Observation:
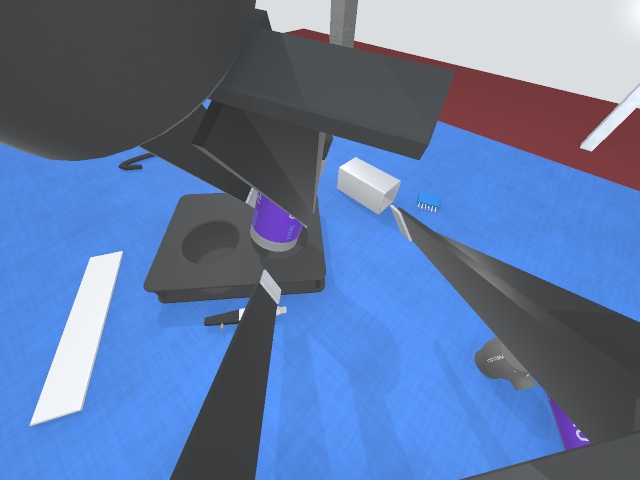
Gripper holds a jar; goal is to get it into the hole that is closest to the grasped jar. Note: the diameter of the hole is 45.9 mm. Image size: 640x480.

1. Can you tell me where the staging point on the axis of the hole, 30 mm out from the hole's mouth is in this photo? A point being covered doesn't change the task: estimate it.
(275, 211)

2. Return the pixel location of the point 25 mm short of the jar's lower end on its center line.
(280, 212)

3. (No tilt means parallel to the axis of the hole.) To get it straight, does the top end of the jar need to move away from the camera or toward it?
Toward

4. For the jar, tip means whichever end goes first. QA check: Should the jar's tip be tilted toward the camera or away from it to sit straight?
The tip should be tilted 6° away from the camera.

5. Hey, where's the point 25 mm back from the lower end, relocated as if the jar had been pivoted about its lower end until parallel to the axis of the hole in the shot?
(269, 215)

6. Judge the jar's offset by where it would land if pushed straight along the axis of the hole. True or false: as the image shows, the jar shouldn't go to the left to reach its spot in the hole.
True

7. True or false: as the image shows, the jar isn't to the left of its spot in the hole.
False

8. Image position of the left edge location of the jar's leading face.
(252, 235)

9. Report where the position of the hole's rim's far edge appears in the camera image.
(275, 217)

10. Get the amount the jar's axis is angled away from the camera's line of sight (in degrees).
49°

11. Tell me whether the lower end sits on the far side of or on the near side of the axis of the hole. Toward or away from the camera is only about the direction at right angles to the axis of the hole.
Near side

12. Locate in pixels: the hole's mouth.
(279, 236)

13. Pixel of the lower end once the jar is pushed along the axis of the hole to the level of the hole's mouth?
(275, 241)

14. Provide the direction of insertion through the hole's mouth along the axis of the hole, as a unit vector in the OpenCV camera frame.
[-0.02, 0.61, 0.79]

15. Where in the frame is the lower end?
(273, 236)

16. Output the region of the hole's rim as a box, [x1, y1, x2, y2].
[252, 217, 306, 259]

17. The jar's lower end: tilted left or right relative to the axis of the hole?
Left

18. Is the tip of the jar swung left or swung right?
It's swung left.

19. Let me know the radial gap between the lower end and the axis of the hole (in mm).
6.5 mm
